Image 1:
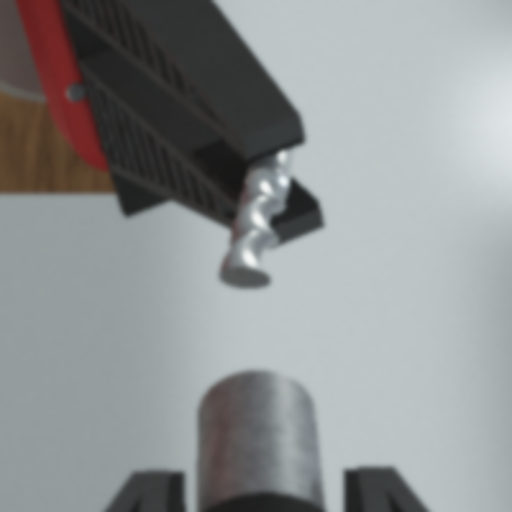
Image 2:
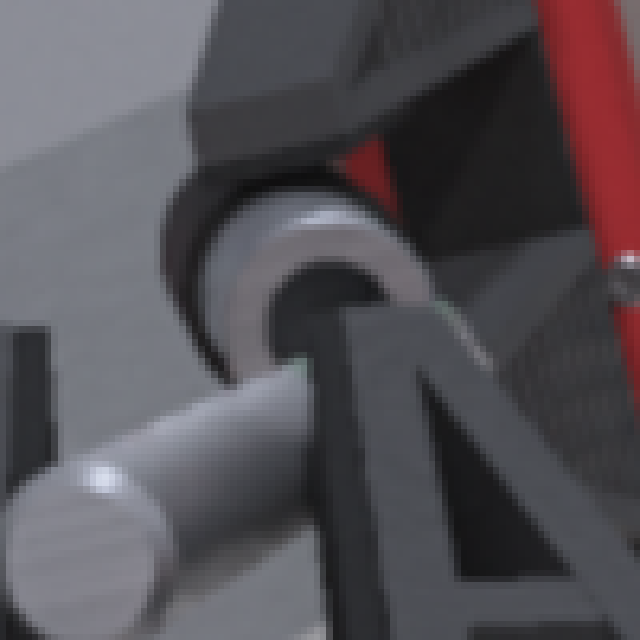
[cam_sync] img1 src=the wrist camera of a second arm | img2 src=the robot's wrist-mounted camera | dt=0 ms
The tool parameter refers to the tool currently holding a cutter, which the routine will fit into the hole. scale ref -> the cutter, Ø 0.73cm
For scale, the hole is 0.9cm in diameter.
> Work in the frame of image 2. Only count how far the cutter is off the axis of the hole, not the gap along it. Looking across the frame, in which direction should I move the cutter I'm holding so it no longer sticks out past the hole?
To the left.
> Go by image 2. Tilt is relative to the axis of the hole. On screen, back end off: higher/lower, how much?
Higher, 2°
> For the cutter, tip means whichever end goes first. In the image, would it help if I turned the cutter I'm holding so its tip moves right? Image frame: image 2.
No
